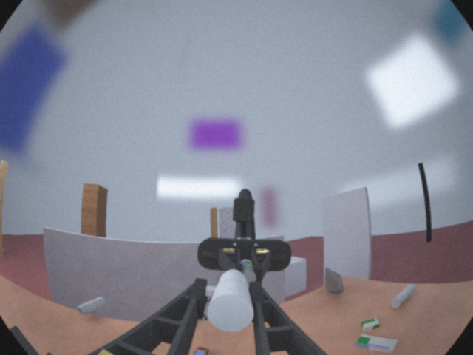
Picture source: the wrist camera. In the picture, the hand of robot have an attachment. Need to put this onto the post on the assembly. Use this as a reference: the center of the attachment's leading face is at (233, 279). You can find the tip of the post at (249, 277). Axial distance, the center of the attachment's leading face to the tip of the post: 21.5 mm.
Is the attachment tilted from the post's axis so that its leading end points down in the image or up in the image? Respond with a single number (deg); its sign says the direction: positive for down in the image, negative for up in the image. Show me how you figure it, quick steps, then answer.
Leading end at (233, 279)
50 mm back along its center line: (231, 298)
If it were straight, that would be at (231, 298)
The difference has a component of 0.0 px up in the image
At about 1.43 px/mm, that's 0.0 / 1.43 = 0.0 mm
Its tail end leans asin(0.0 / 50) = 0° that way
Answer: 0
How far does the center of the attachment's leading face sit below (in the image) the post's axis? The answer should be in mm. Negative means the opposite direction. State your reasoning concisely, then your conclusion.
Leading end at (233, 279), post at (249, 277)
Gap along the axis ≈ 21.5 mm
Pushed straight on, it lands at (233, 274)
Its miss has a component of 3.6 px up in the image
Scale that way ≈ 0.92 px/mm
Offset = 3.6 / 0.92 = 3.9 mm
Answer: -3.9
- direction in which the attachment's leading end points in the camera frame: [0.00, 0.36, 0.93]
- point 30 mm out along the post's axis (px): (252, 285)
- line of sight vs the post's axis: 14°
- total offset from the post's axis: 16.1 mm
